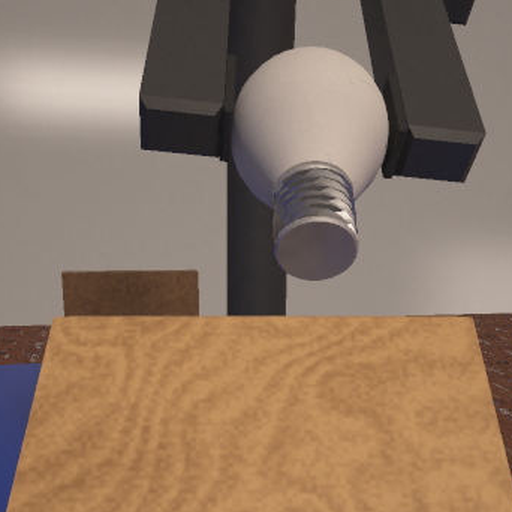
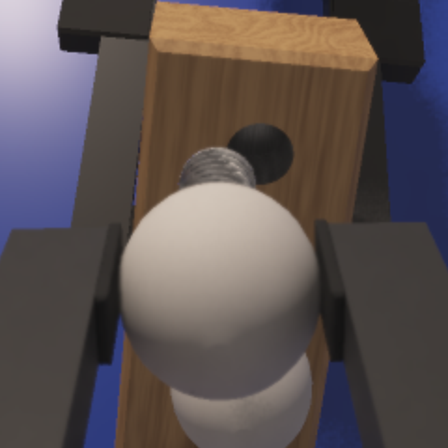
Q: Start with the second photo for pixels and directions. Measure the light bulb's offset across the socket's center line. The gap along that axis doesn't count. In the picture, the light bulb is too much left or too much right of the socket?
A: Too much left
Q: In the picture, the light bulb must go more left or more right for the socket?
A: More right
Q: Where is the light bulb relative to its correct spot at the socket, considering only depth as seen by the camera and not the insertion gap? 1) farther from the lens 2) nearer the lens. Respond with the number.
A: 2
